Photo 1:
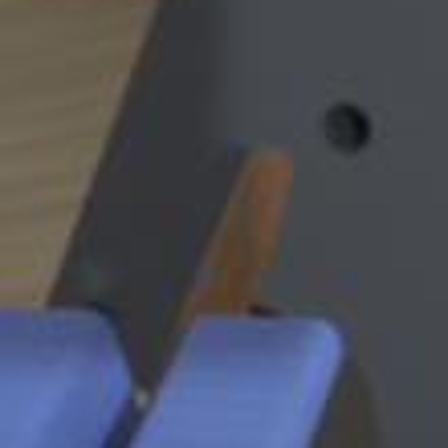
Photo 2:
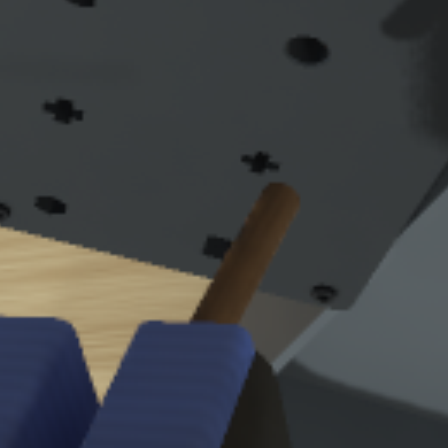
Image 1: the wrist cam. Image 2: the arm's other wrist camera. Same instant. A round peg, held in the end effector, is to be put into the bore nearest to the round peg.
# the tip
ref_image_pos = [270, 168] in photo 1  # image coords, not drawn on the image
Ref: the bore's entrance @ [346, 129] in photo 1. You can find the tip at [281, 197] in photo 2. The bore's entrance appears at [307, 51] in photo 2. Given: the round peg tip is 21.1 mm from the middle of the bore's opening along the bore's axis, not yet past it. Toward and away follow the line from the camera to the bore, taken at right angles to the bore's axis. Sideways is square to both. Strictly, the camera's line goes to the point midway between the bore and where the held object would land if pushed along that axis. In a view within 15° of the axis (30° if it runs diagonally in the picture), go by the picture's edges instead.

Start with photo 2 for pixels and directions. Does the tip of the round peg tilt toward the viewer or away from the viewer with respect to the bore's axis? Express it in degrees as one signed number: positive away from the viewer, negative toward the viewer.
16
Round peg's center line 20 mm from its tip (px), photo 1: [223, 291]
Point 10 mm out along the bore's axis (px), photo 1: [316, 145]
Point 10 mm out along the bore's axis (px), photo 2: [292, 118]
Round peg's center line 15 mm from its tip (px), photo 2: [233, 286]
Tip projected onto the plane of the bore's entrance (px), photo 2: [312, 50]
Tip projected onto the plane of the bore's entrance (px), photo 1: [339, 130]

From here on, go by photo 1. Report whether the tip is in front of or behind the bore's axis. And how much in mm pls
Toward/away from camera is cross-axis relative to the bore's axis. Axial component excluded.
Behind, 0.8 mm
